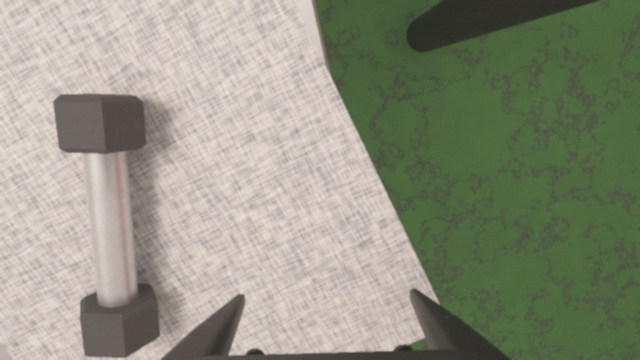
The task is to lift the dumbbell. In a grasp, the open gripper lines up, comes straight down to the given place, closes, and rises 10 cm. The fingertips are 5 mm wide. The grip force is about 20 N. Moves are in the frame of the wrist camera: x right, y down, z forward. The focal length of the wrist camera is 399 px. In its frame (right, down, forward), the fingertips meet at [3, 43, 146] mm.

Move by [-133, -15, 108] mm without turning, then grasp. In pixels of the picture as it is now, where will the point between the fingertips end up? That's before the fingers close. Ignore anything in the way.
[114, 224]

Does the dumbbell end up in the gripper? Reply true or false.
true
